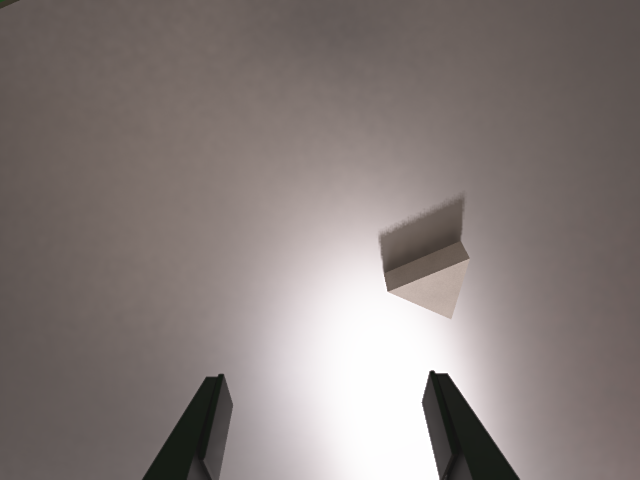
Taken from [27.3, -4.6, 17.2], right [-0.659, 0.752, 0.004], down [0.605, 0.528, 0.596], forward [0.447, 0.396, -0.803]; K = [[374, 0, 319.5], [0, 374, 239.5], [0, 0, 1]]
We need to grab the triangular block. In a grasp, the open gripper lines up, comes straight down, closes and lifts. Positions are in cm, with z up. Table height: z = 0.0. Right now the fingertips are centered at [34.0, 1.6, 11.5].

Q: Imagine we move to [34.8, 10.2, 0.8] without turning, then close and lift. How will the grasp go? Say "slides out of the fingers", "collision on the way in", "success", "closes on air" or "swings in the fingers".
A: success

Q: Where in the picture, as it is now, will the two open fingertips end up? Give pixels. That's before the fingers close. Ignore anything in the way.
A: [378, 282] and [466, 281]
